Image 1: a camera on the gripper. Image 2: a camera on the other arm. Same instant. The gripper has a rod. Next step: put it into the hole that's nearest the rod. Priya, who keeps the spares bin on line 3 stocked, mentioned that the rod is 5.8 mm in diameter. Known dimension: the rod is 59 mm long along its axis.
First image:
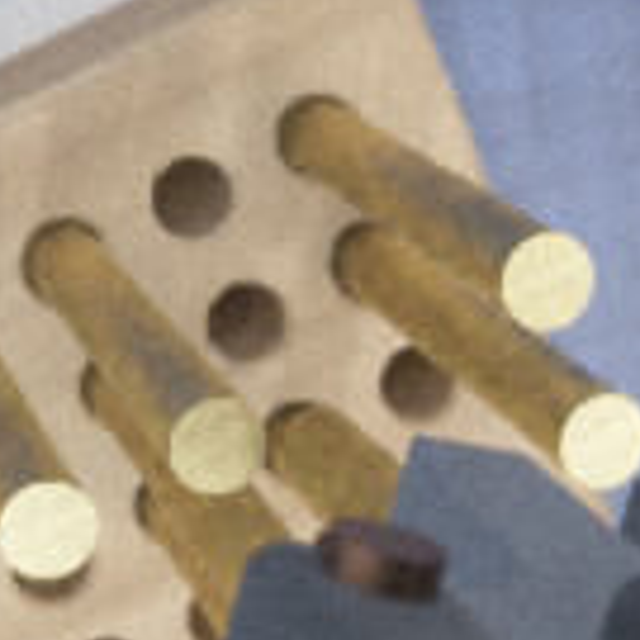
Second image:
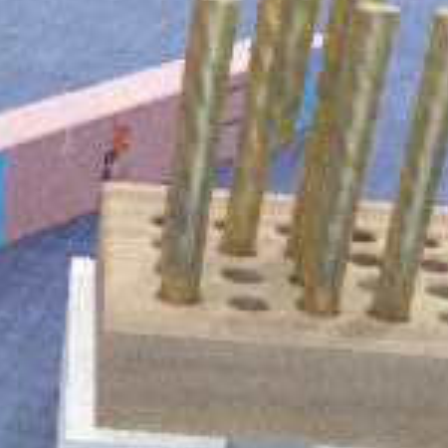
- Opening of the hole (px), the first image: (248, 323)
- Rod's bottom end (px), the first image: (318, 446)
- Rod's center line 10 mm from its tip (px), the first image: (358, 483)
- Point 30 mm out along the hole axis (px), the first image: (368, 441)
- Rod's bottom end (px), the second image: (274, 140)
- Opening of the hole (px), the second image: (242, 274)
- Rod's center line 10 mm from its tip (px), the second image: (286, 77)
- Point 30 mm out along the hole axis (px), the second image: (272, 90)
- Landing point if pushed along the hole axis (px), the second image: (253, 269)
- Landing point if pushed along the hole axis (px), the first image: (238, 360)
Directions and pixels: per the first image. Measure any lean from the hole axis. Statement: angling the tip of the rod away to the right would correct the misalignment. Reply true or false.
false
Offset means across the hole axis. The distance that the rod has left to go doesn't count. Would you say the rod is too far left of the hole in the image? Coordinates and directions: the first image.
Yes
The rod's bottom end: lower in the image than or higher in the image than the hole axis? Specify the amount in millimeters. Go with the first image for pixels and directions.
3 mm lower
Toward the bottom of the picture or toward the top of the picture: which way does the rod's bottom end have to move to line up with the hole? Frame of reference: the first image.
Up
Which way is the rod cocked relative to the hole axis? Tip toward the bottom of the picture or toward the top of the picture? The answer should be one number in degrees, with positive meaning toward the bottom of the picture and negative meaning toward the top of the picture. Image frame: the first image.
4
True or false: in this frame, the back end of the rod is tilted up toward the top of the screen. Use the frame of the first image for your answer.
True
